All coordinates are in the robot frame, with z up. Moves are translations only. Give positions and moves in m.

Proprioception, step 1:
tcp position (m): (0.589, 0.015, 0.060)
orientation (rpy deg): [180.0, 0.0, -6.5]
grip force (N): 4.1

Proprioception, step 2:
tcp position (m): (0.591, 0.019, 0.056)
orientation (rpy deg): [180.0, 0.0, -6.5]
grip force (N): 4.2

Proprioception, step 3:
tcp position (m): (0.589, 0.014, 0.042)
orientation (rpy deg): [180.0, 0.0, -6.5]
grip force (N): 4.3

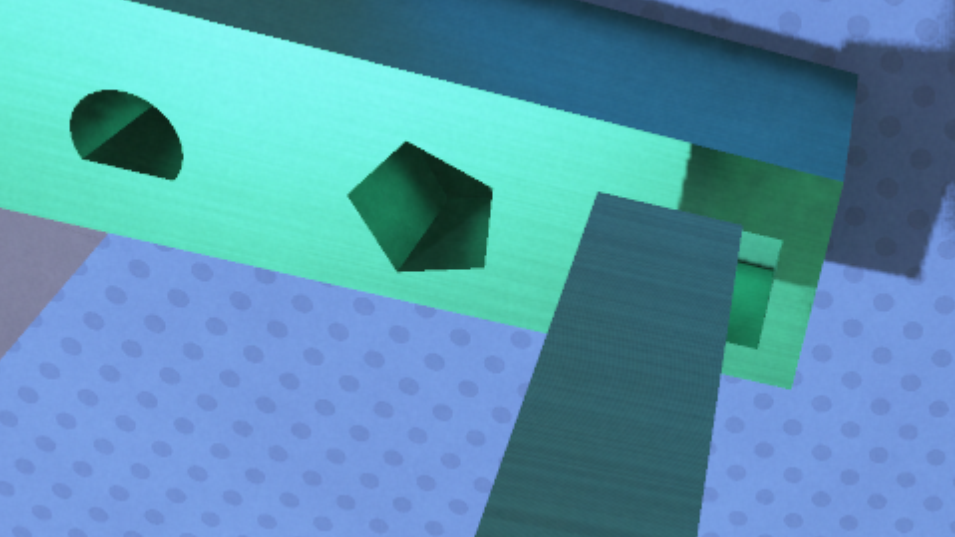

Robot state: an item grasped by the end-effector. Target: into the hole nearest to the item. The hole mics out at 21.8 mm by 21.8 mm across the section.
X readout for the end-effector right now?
0.589
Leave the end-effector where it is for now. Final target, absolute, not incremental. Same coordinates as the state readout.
(0.589, 0.014, 0.042)
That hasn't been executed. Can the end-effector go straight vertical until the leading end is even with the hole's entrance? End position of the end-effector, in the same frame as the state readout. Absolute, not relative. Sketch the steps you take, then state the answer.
Now at (0.589, 0.014, 0.042)
Move by (0.000, 0.000, -0.025)
x: 0.589 + 0.000 = 0.589
y: 0.014 + 0.000 = 0.014
z: 0.042 - 0.025 = 0.017
Answer: (0.589, 0.014, 0.017)
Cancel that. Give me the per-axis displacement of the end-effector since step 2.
(-0.002, -0.005, -0.014)
